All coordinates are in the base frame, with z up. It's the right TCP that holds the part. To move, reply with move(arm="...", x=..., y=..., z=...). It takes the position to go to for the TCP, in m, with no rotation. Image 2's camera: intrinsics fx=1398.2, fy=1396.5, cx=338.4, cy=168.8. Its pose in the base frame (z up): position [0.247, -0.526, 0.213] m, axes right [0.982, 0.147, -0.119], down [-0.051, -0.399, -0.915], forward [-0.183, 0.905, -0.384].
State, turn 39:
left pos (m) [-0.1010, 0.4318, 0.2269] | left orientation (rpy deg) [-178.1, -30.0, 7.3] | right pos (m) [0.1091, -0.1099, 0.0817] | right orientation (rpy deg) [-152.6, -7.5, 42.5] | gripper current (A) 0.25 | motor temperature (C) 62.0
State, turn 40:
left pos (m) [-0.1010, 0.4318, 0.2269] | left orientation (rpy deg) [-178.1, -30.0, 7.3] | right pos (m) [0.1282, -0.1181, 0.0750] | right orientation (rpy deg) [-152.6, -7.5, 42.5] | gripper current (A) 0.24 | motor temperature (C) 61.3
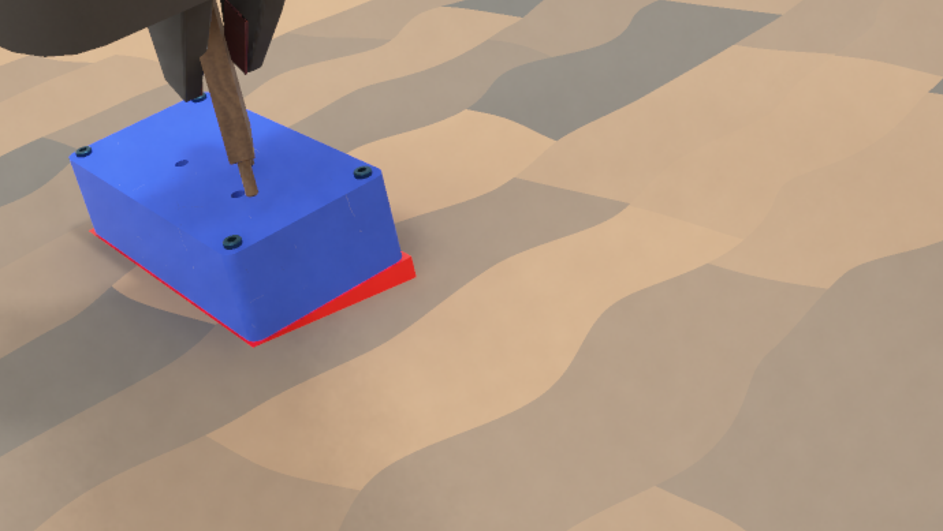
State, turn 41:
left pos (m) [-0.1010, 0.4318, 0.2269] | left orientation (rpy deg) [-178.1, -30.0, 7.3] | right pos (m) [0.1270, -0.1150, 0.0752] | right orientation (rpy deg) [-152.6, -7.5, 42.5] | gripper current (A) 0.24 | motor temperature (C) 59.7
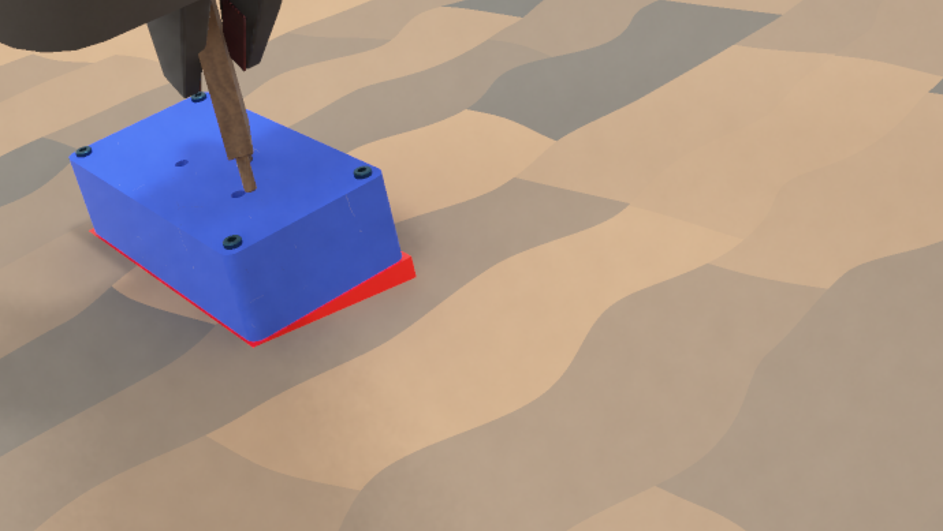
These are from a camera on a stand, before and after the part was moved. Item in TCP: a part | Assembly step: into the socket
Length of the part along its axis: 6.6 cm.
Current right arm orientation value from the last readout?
[-152.6, -7.5, 42.5]
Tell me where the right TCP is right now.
[0.1270, -0.1150, 0.0752]
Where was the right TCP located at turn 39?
[0.1091, -0.1099, 0.0817]
